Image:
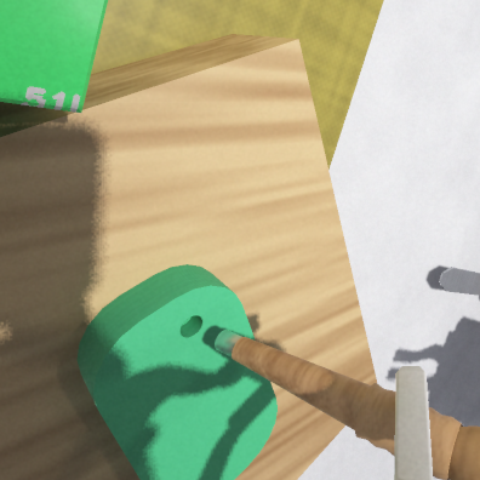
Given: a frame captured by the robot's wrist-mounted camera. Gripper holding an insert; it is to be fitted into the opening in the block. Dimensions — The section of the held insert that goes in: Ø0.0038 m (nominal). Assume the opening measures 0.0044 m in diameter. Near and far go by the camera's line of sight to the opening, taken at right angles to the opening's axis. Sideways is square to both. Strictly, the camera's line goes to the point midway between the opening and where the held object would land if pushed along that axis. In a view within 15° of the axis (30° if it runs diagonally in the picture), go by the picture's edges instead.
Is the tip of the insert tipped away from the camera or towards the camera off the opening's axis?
Towards
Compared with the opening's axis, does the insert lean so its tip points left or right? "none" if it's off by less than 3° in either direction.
Left
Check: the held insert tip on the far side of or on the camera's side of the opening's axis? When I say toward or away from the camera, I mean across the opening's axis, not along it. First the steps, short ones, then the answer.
Tip at [221, 339], opening at [191, 326]
Gap along the axis ≈ 5.0 mm
Pushed straight in, it lands at [210, 327]
Its miss has a component of 13.1 px away from the camera
Scale that way ≈ 3.77 px/mm
Offset = 13.1 / 3.77 = 3.5 mm
Answer: Far side
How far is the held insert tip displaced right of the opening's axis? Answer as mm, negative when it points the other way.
2.2
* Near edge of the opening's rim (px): [185, 320]
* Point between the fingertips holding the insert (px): [411, 406]
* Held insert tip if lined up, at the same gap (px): [203, 339]
